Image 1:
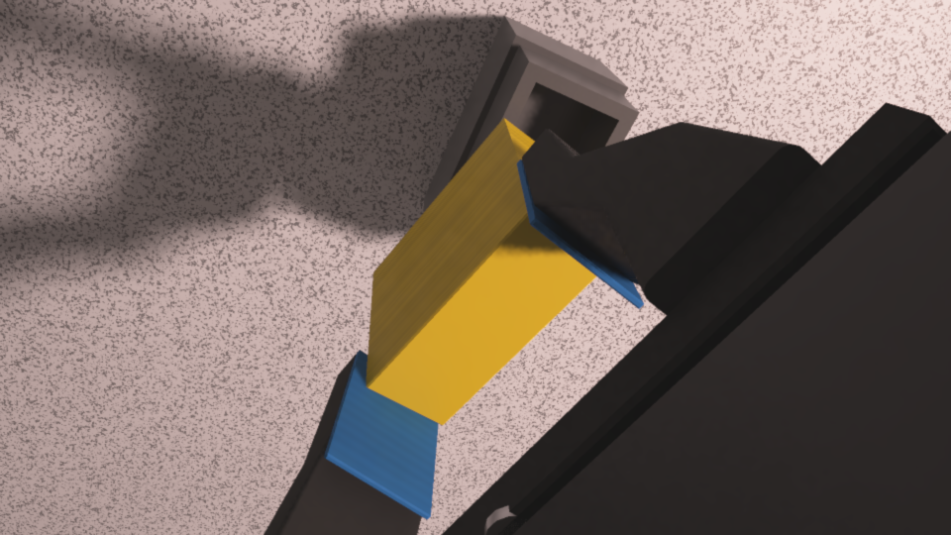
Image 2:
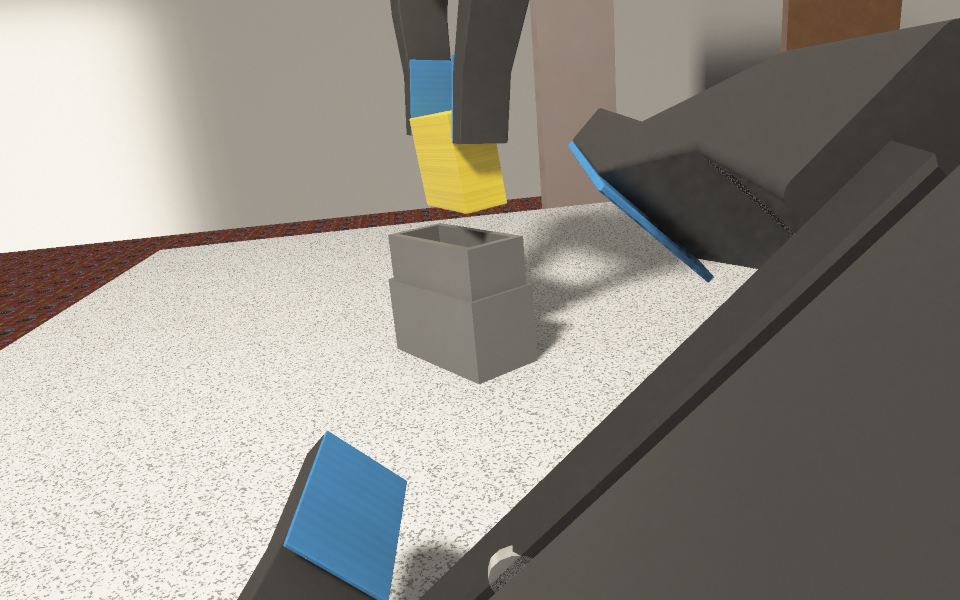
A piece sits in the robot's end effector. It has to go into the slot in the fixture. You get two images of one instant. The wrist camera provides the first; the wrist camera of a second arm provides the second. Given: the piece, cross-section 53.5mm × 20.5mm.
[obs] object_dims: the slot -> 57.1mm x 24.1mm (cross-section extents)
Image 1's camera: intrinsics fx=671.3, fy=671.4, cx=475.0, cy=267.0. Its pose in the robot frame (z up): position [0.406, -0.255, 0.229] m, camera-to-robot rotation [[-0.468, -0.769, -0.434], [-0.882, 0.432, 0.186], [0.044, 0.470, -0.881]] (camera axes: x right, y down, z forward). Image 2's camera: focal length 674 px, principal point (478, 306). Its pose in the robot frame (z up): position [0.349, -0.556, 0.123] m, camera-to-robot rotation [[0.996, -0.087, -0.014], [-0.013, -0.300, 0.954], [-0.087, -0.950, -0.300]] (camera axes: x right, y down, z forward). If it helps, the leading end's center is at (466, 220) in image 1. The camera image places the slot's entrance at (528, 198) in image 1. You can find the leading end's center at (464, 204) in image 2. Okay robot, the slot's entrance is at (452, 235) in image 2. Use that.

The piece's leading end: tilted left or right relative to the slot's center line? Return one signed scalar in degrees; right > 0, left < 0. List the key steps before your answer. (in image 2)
Leading end at (464, 204)
30 mm back along its center line: (452, 143)
If it were straight, that would be at (459, 142)
The difference has a component of 6.2 px left
At about 2.1 px/mm, that's 6.2 / 2.1 = 3.0 mm
Its rear end leans asin(3.0 / 30) = 6° that way, so its leading end points right
So: +6

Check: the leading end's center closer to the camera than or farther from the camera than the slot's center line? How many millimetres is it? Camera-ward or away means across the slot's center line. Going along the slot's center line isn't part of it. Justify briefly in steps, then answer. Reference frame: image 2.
Image 2: leading end at (464, 204), slot at (452, 235)
Image 1: leading end at (466, 220), slot at (528, 198)
Let g be the gap along the axis, d the offset away from image 2's camera, and s the offset to the right in image 2
s ≈ 7.5 mm
In image 2 it looks 14.1 mm out along the axis: 0.98 g + 0.19 d = 14.1
In image 1 it looks -16.7 mm across the axis (right is positive): -0.98 d - 0.21 s = -16.7
Solving: g = 11.4 mm, d = 15.4 mm
So: farther, 15.4 mm

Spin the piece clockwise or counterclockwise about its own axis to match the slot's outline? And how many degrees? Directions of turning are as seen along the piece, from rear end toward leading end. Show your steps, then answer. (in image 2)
Across its leading end, its midline runs from (445, 209) to (483, 200)
Matched to the slot, that would run from (448, 210) to (480, 199)
So it's rolled about 15° clockwise
So: counterclockwise, 15 degrees
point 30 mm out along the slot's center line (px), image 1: (543, 247)
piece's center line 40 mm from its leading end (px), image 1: (481, 314)
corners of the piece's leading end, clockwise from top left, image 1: (503, 117), (566, 165), (434, 307), (373, 271)
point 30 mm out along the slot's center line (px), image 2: (445, 171)
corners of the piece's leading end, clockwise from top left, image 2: (427, 205), (463, 196), (507, 203), (466, 214)
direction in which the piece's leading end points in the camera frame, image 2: [0.18, 0.94, 0.30]
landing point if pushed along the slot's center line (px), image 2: (467, 227)
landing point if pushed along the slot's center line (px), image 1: (465, 203)
